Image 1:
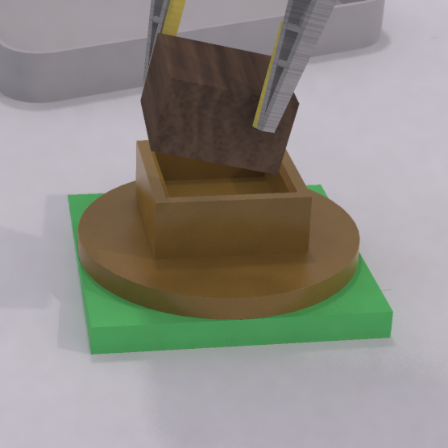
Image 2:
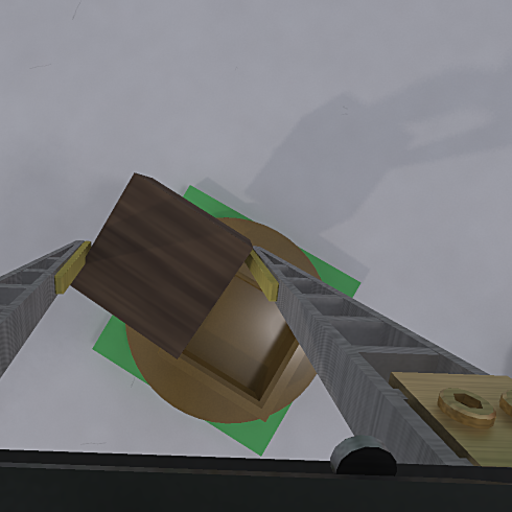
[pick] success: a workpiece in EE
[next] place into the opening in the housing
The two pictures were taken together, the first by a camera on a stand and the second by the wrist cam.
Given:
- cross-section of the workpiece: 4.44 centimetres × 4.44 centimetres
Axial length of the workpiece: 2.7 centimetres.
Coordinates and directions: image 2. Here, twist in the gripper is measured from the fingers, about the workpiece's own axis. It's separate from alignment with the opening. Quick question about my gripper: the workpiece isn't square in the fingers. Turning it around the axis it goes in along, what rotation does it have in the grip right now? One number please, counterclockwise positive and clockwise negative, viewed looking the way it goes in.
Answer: -30°

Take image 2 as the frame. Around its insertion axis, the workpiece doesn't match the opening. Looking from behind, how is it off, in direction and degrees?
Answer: Clockwise by 2°

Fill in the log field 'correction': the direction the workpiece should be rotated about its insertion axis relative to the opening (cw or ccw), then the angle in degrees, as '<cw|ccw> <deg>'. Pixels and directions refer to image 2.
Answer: ccw 2

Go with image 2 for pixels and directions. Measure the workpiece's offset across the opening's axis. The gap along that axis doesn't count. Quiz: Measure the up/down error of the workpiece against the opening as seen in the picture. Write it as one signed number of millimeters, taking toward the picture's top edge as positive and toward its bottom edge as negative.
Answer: +36.2 mm

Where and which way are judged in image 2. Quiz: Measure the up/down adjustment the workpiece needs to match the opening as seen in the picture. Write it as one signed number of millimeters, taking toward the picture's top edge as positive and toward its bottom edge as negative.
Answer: -36.2 mm

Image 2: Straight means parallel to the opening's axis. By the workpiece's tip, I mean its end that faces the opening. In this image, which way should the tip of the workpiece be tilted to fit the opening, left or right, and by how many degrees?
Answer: Left, 7 degrees

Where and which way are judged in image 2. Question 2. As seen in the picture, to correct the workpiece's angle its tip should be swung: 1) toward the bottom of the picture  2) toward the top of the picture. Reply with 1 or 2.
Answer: 1

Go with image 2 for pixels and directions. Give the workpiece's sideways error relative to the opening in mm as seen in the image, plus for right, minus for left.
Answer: -32.5 mm

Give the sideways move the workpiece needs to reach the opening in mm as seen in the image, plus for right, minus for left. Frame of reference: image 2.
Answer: +32.5 mm

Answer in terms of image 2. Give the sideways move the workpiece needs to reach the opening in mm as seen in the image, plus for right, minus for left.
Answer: +32.5 mm
